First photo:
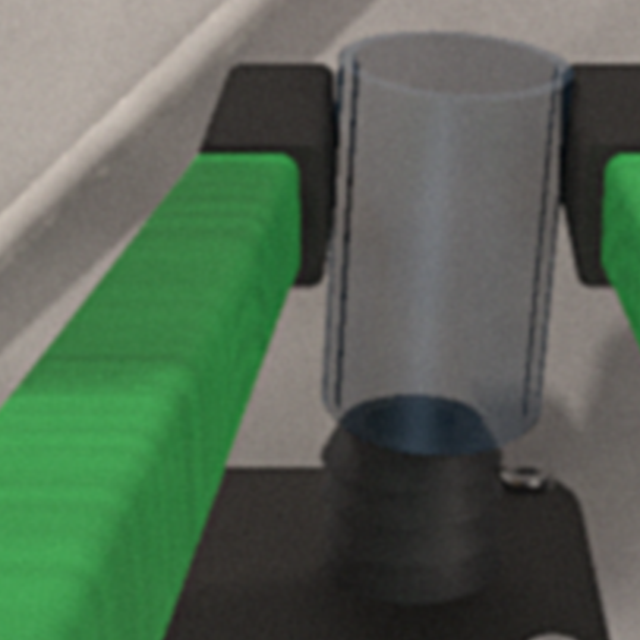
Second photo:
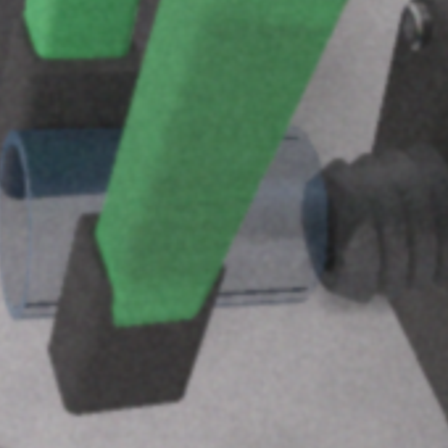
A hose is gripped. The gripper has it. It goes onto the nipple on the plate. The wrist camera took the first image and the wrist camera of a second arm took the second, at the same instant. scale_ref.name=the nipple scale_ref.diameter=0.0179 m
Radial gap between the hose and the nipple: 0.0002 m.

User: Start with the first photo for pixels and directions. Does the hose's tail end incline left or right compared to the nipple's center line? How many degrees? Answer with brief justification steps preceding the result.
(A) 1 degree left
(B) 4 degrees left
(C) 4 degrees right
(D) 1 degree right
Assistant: Leading end at (431, 400)
30 mm back along its center line: (453, 103)
If it were straight, that would be at (431, 93)
The difference has a component of 21.2 px right
At about 10.91 px/mm, that's 21.2 / 10.91 = 1.9 mm
Its tail end leans asin(1.9 / 30) = 4° that way, so its leading end points left
So: C
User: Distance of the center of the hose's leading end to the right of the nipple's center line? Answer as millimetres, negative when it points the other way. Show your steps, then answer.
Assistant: Leading end at (431, 400), nipple at (411, 420)
Gap along the axis ≈ 3.1 mm
Pushed straight on, it lands at (431, 430)
Its miss has a component of 19.6 px right
Scale that way ≈ 10.29 px/mm
Offset = 19.6 / 10.29 = 1.9 mm
So: 1.9
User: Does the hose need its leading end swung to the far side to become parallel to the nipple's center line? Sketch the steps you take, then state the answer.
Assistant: If it were straight, the hose would be seen about 69° from end-on
It's seen about 62° from end-on
Its tail end leans 69 - 62 = 7° to the near side, so its leading end points to the far side
So: No
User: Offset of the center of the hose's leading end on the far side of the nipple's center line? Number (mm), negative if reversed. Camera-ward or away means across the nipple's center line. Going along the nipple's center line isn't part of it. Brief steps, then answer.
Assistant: The first photo: leading end at (431, 400), nipple at (411, 420)
The second photo: leading end at (295, 214), nipple at (322, 235)
Let g be the gap along the axis, d the offset away from the first photo's camera, and s the offset to the right in the first photo
s ≈ 1.9 mm
In the first photo it looks 1.9 mm out along the axis: 0.93 g + 0.37 d = 1.9
In the second photo it looks -3.1 mm across the axis (down is positive): 0.63 d - 0.78 s = -3.1
Solving: g = 3.1 mm, d = -2.6 mm
So: -2.6
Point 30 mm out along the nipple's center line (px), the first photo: (411, 119)
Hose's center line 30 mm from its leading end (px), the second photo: (47, 223)
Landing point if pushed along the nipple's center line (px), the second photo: (319, 209)
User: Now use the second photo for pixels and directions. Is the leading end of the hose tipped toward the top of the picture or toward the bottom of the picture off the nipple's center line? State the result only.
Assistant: Down
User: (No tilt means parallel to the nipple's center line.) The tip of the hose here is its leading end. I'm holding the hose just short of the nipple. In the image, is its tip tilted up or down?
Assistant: Down
